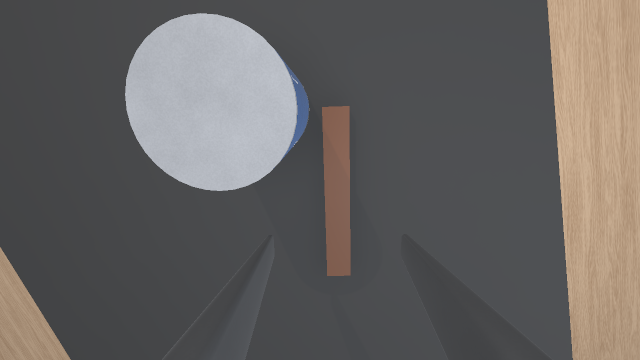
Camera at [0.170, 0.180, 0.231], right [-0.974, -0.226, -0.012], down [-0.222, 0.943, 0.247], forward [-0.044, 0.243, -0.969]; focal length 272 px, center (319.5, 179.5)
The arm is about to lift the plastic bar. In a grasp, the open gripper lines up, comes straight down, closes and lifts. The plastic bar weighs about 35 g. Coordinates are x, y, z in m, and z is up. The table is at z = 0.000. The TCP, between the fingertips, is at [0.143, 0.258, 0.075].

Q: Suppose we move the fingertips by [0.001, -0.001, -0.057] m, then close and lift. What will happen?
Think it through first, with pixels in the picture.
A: Open fingertips: [284, 210] and [380, 210]
Their height above the table: 0.017 m
Way in: clear.
Between the pads: nothing. They close 0.005 m short of it.
Answer: The fingers miss it, and close on air.
